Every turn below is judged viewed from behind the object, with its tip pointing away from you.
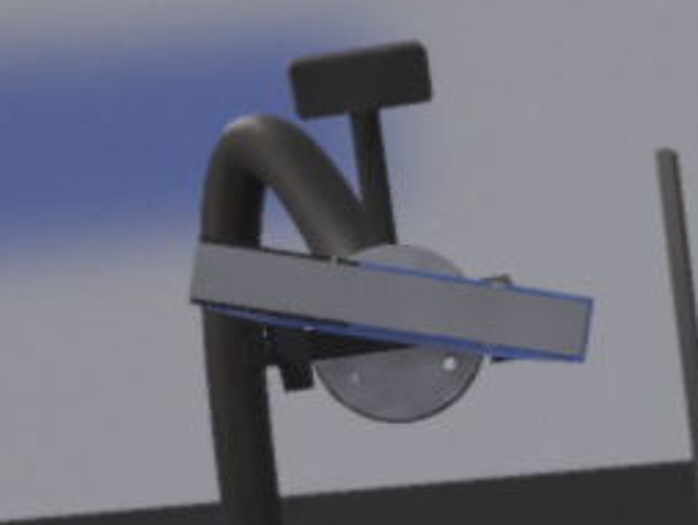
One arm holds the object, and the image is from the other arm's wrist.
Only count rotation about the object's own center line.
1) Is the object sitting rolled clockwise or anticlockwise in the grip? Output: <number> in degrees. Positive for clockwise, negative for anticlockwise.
-16
